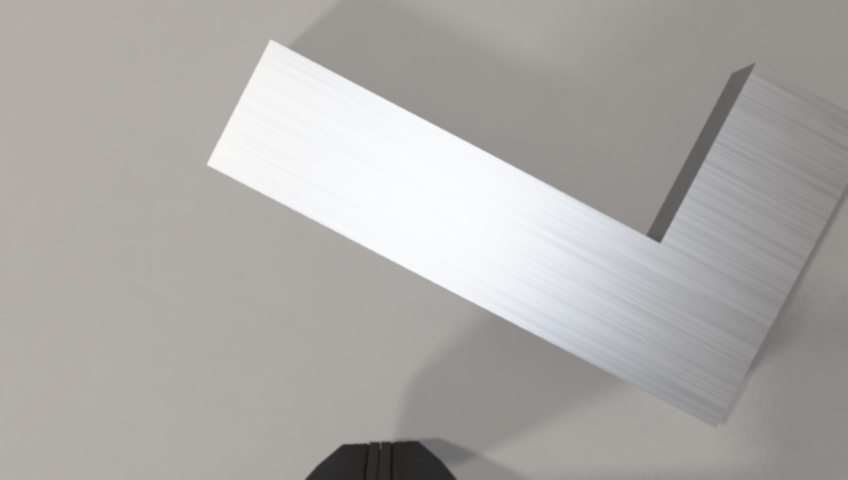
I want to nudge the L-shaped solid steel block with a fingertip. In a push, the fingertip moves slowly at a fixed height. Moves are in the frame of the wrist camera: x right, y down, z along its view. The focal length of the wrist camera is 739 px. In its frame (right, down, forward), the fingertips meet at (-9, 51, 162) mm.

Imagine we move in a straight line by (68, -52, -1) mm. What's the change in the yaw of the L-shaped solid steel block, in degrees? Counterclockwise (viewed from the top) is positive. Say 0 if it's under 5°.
31
